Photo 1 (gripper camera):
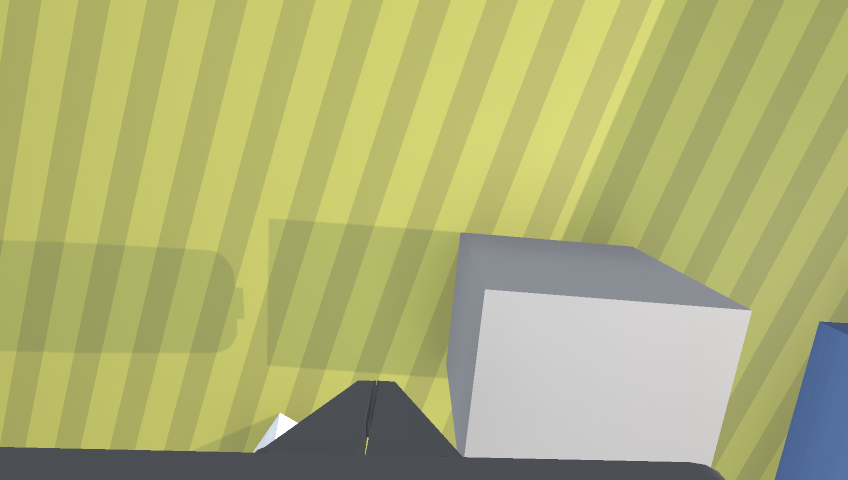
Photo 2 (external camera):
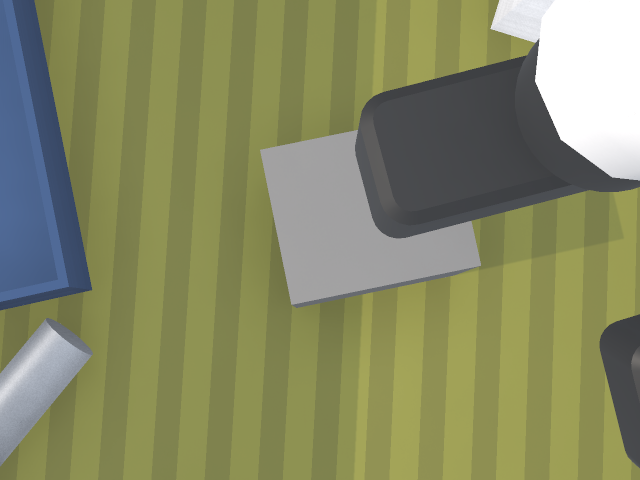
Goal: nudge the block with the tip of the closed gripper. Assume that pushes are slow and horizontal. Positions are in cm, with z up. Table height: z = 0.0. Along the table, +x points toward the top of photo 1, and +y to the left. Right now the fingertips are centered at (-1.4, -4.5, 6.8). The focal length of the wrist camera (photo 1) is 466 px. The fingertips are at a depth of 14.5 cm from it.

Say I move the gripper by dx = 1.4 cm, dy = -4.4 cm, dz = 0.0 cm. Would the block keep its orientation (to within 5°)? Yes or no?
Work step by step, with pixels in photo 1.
The push goes from (376, 387) to (520, 343).
In photo 1, it goes mostly right.
The center of mass is at (561, 343). Projected to the push's height, it's at (591, 387).
The push's line passes above the center of mass.
Pushing right, above the center of mass, turns it clockwise.
Answer: No
